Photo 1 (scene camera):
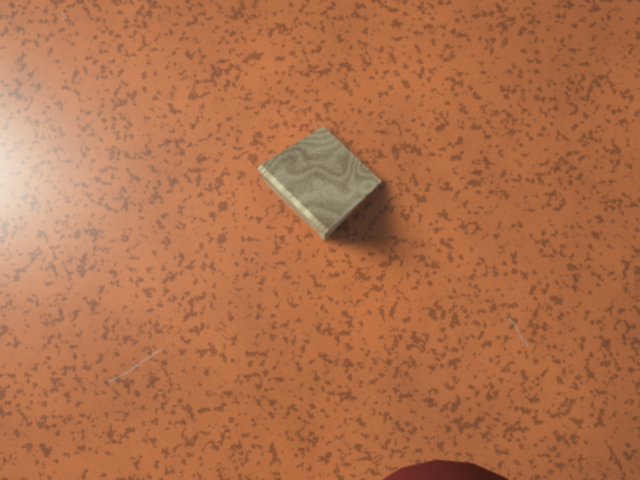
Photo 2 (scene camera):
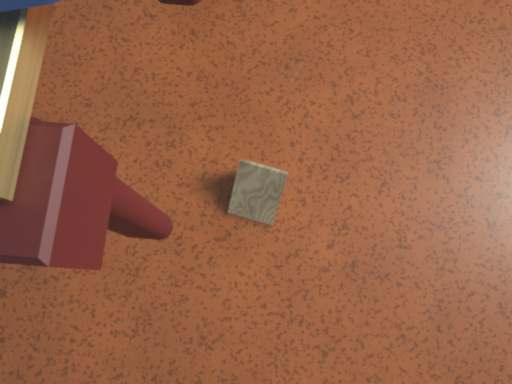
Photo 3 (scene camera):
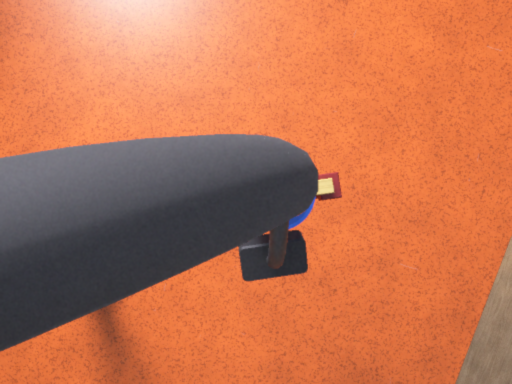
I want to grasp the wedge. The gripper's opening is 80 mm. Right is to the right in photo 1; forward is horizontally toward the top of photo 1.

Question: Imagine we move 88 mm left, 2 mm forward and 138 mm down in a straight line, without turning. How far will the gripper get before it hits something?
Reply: All the way
